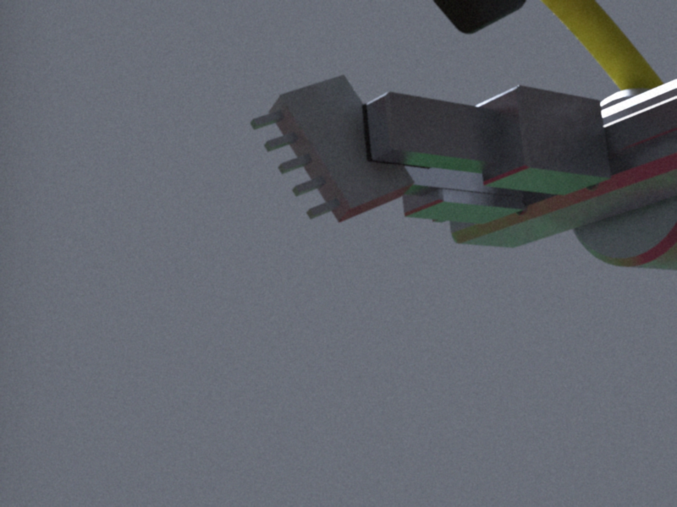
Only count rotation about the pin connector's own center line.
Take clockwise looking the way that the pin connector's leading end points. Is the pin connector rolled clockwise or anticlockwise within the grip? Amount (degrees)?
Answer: 15.8° clockwise

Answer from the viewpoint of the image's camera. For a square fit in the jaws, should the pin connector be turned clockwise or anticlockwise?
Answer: Clockwise
